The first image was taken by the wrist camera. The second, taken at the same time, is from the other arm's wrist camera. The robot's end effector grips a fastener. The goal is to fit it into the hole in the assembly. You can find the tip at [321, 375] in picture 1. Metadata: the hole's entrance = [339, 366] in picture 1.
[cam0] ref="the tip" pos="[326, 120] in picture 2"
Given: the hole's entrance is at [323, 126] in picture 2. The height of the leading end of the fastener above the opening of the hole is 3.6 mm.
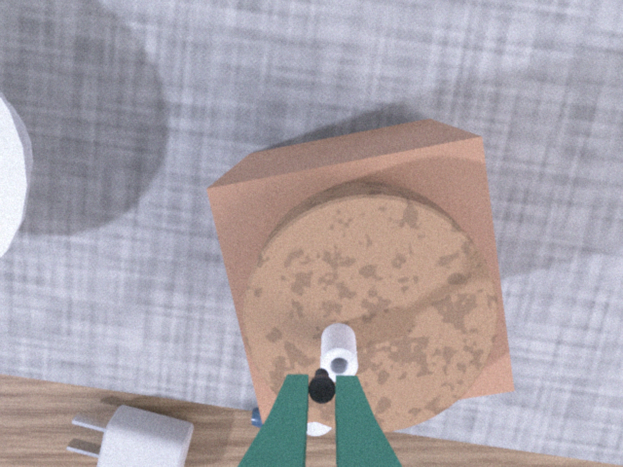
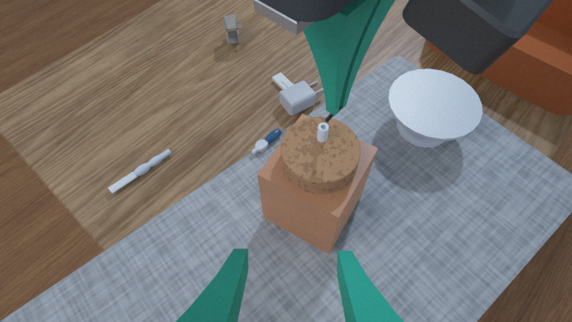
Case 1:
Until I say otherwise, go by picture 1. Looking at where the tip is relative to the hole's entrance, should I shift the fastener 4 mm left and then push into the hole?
No. That move goes the wrong way. Swing the fastener's back end 21° away from the camera, pivoting on its tip. Move the fastener 4 mm right. Then slide it straight in.

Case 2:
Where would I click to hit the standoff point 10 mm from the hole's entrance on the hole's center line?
[339, 389]

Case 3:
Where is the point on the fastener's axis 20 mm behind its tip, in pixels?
[321, 389]

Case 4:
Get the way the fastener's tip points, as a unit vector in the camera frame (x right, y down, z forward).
[0.02, 0.11, 0.99]

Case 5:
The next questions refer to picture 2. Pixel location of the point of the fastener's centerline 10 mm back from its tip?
[331, 114]

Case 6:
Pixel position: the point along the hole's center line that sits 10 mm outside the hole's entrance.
[324, 117]

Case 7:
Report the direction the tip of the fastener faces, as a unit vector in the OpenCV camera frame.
[-0.24, 0.29, 0.93]

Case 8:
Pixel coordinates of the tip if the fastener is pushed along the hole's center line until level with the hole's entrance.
[326, 123]

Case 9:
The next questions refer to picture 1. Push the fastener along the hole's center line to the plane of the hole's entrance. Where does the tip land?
[322, 367]

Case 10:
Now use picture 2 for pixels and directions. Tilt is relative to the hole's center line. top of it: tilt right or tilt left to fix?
left

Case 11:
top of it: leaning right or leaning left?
right

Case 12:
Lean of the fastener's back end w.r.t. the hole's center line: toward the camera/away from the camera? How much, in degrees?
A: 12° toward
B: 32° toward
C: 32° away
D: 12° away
A
